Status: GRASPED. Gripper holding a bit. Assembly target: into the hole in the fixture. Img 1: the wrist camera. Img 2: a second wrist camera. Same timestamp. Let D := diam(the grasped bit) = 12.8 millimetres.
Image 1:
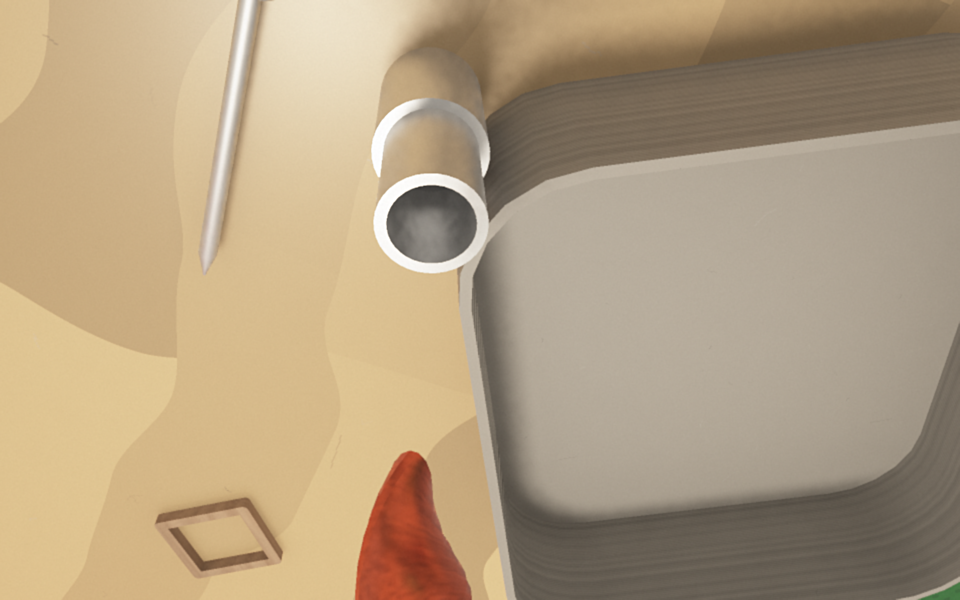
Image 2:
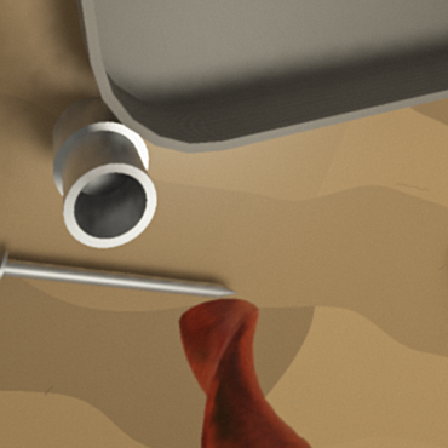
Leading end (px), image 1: (410, 488)
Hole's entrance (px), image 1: (431, 225)
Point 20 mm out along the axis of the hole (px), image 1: (432, 295)
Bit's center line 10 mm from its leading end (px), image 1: (412, 549)
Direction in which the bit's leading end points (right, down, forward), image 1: [-0.10, -0.50, 0.86]
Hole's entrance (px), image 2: (111, 205)
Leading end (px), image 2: (218, 315)
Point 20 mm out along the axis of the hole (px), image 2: (120, 245)
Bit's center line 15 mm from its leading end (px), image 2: (233, 370)
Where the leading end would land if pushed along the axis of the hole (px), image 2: (170, 210)
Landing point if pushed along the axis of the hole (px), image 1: (415, 288)
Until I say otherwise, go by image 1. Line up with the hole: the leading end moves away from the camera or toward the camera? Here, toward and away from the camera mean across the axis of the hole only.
Toward
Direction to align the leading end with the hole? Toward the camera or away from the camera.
Toward
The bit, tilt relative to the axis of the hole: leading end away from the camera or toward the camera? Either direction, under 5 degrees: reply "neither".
Away
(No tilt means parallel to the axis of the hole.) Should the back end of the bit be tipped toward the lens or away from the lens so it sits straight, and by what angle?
Away from the lens, 6°
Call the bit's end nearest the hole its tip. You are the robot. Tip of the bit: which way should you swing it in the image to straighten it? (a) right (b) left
a
